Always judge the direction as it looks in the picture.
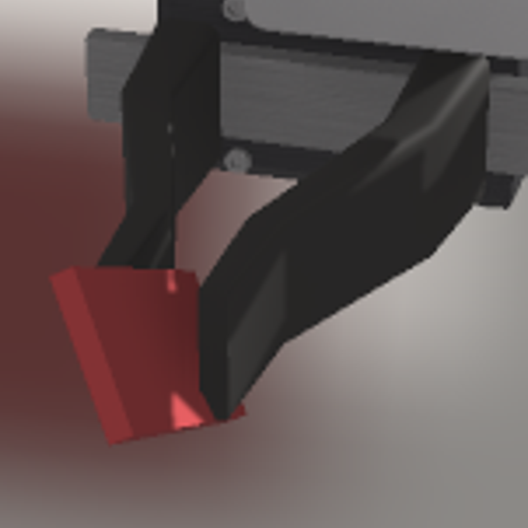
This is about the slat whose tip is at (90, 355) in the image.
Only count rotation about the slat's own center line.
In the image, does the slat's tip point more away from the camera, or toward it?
Toward
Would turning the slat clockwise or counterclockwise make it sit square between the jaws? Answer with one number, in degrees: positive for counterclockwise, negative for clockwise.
-29
